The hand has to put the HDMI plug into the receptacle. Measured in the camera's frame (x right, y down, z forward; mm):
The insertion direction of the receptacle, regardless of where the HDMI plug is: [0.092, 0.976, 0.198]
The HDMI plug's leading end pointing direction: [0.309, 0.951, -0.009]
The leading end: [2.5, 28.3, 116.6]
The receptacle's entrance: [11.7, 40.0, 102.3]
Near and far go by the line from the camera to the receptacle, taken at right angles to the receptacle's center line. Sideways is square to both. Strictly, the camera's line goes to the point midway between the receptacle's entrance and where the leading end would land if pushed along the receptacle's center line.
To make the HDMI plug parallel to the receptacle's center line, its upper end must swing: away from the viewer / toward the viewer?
toward

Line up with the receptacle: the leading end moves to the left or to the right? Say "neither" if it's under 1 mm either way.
right

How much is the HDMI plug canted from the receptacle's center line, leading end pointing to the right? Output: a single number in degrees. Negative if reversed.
+13.1

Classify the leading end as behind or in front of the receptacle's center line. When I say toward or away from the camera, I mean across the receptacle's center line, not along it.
behind
